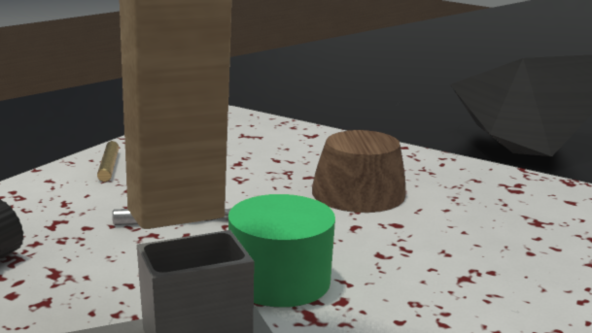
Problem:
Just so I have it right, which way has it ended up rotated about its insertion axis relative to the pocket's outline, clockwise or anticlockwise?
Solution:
Anticlockwise

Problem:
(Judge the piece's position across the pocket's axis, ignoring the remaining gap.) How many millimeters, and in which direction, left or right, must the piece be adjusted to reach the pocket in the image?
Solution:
5 mm, right

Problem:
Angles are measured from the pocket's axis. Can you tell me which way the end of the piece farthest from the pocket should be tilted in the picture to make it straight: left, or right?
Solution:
Left

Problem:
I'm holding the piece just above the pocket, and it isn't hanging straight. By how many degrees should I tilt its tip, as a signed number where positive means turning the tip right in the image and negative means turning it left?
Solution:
2°

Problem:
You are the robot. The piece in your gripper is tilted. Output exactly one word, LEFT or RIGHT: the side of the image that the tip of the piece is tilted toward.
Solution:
LEFT

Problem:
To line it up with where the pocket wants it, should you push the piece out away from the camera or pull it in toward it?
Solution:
Push out

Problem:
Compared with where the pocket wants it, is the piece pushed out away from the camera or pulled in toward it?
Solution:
Pulled in

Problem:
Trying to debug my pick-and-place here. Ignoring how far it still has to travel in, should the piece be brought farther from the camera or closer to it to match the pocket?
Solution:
Farther
